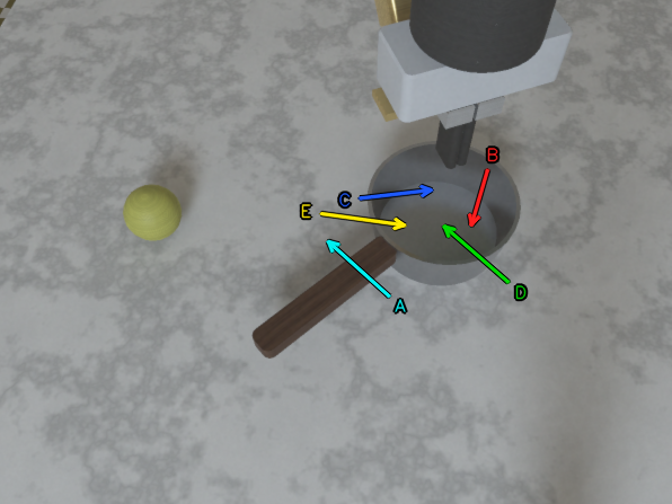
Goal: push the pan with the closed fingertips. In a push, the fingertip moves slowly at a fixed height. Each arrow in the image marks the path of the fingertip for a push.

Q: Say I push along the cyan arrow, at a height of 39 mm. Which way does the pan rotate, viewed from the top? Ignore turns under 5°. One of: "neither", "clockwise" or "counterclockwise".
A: clockwise
